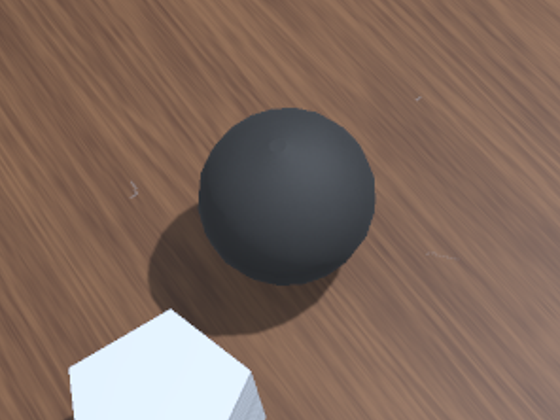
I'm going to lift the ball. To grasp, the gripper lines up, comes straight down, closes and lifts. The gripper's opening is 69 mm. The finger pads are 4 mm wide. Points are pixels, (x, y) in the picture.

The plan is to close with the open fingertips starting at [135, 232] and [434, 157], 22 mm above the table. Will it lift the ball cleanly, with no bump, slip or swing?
Yes
